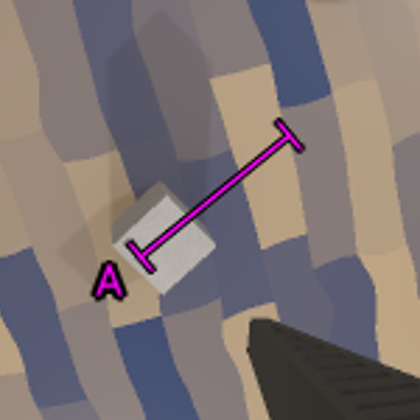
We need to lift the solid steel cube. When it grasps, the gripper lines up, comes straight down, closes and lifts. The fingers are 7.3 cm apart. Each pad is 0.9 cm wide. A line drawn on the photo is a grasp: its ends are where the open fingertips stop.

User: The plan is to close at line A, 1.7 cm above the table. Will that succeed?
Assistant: No
